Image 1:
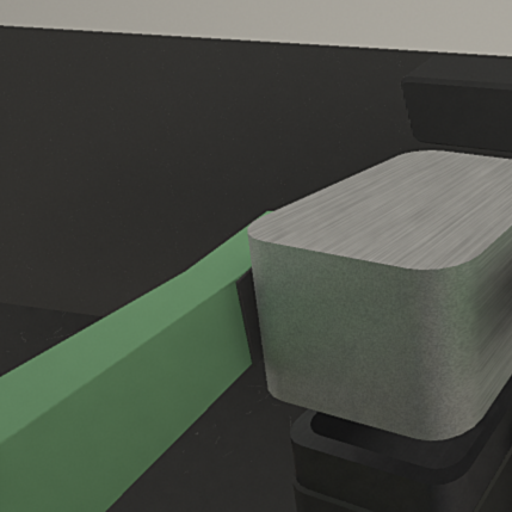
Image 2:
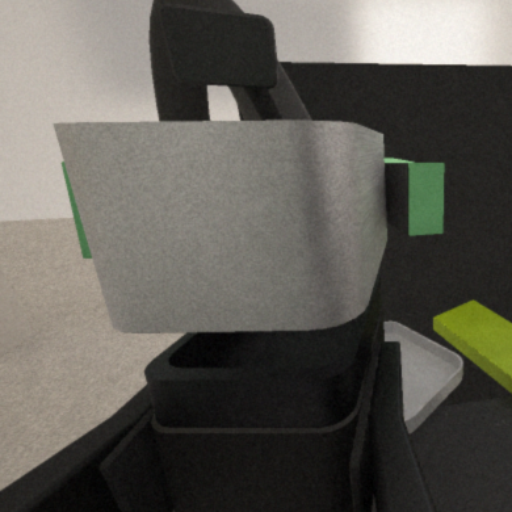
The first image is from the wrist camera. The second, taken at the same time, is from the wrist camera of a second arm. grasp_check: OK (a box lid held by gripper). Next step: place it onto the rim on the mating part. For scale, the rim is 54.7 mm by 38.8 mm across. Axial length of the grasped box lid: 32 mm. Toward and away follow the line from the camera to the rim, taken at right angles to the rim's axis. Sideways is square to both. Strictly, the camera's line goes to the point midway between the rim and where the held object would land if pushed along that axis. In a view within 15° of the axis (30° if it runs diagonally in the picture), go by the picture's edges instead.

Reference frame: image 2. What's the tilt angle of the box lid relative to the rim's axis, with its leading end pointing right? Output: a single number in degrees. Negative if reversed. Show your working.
Leading end at (291, 266)
30 mm back along its center line: (275, 140)
If it were straight, that would be at (277, 140)
The difference has a component of 1.9 px left
At about 4.87 px/mm, that's 1.9 / 4.87 = 0.4 mm
Its tail end leans asin(0.4 / 30) = 1° that way, so its leading end points right
Answer: 1

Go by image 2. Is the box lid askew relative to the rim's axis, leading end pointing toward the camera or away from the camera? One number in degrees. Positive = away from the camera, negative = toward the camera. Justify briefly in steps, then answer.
If it were straight, the box lid would be seen about 71° from end-on
It's seen about 71° from end-on
Its tail end leans 71 - 71 = 0°
Answer: 0

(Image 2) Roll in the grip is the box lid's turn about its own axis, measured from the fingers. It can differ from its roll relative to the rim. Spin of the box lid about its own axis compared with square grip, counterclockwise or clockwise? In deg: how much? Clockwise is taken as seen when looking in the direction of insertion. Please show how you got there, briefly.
Across its leading end, its midline runs from (201, 267) to (380, 265)
Square in the fingers, that would run from (187, 278) to (378, 256)
So it's rolled about 18° clockwise
Answer: clockwise, 18 degrees

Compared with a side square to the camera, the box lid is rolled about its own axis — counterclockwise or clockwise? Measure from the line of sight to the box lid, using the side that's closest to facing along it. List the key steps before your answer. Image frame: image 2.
Across its leading end, its midline runs from (201, 267) to (380, 265)
Square to the camera, that would run from (185, 281) to (377, 254)
So it's rolled about 22° clockwise
Answer: clockwise

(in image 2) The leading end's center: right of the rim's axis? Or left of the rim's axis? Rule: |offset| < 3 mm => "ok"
ok

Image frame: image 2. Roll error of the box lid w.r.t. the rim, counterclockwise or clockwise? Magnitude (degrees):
counterclockwise, 1 degree
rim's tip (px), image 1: (438, 375)
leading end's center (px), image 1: (435, 330)
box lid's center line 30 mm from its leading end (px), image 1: (430, 202)
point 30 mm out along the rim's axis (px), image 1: (431, 253)
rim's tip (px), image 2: (294, 307)
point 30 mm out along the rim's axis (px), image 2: (282, 190)
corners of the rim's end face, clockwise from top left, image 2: (126, 380), (267, 269), (382, 269), (347, 380)
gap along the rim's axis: 11.2 mm
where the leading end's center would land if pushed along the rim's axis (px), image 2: (295, 307)
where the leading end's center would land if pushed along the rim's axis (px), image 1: (438, 374)

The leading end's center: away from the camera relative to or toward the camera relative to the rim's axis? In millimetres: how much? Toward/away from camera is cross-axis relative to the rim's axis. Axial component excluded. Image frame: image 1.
away, 0.3 mm
